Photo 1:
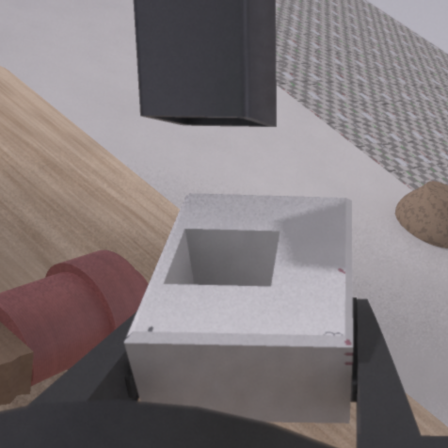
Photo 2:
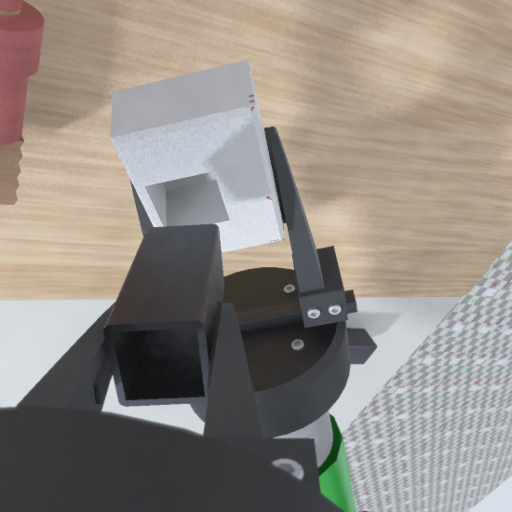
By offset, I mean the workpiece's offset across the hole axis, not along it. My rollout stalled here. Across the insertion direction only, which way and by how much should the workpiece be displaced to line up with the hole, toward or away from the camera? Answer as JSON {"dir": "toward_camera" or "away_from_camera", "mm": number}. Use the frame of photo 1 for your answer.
{"dir": "toward_camera", "mm": 5}

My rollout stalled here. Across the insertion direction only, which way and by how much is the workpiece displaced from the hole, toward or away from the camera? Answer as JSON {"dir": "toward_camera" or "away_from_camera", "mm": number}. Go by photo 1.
{"dir": "away_from_camera", "mm": 5}

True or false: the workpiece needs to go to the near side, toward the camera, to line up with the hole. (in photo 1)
True

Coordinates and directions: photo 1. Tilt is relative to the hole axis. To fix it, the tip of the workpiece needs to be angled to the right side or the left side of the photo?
It needs to be angled to the right side.

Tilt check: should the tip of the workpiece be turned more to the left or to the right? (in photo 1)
right

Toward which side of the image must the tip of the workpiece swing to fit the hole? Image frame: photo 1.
Right

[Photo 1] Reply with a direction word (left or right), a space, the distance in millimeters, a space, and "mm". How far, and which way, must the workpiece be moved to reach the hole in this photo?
left 1 mm

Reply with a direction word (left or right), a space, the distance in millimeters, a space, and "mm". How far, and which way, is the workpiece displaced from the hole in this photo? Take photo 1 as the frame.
right 1 mm

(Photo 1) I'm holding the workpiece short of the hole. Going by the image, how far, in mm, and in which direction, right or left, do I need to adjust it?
1 mm, left

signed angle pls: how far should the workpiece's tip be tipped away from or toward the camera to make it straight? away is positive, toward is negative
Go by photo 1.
+25.9°

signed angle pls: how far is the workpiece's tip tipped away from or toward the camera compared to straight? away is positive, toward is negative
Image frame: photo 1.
-25.9°
